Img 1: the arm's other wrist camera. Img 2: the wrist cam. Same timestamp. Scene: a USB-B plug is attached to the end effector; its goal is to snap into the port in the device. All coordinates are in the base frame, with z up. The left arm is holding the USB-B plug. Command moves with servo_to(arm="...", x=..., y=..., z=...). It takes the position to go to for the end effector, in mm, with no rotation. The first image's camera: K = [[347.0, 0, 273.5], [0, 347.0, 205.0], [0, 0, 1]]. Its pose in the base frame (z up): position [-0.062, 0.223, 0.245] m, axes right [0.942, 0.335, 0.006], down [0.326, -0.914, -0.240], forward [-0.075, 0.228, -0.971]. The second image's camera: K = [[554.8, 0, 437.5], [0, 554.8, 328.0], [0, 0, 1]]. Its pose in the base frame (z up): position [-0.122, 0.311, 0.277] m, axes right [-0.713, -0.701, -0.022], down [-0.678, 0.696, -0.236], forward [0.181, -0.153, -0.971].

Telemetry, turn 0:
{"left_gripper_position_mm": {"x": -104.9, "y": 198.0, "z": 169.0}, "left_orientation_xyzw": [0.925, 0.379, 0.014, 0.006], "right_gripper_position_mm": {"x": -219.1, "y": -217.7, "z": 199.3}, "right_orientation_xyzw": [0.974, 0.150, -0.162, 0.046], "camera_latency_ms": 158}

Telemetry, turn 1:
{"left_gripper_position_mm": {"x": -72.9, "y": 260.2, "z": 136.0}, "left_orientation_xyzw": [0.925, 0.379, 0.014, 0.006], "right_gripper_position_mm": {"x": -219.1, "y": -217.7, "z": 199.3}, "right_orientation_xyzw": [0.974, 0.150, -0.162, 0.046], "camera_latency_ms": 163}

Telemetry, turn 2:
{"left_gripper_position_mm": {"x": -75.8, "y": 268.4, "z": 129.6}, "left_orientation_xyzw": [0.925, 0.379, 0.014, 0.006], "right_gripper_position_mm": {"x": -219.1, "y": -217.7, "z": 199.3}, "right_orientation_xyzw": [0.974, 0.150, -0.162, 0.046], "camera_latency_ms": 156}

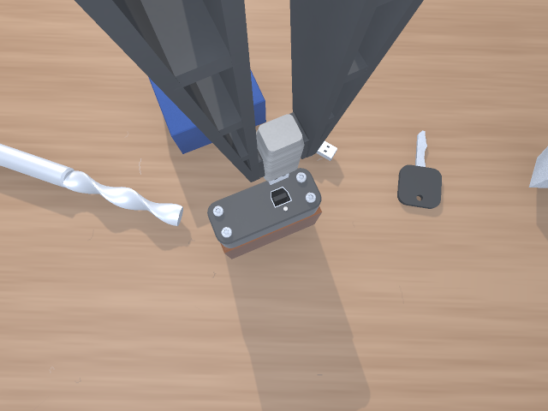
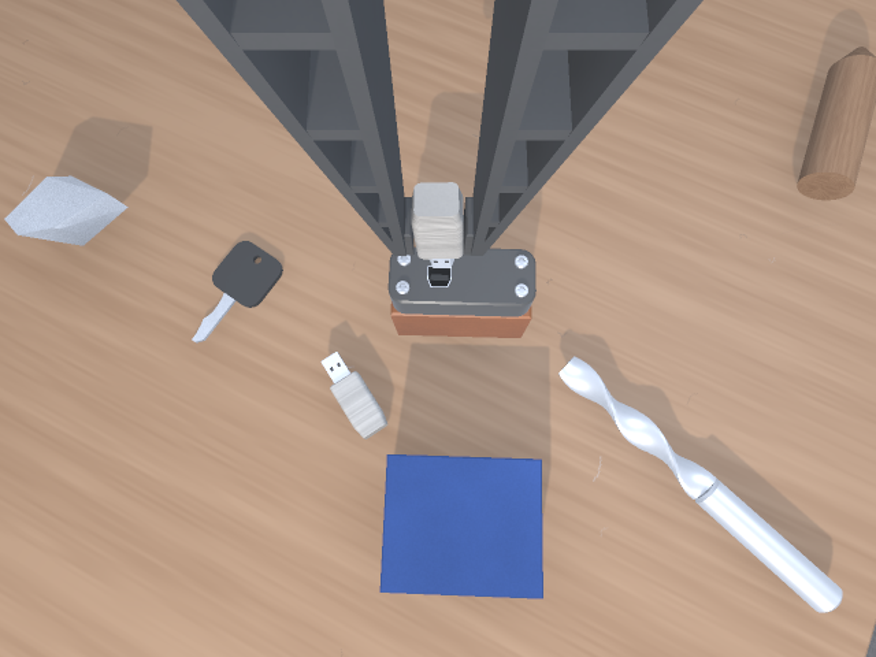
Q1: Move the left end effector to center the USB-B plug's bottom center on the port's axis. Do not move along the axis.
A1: servo_to(arm="left", x=-72.7, y=267.2, z=129.6)

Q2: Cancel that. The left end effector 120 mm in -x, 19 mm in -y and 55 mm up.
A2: servo_to(arm="left", x=-195.8, y=249.4, z=184.6)
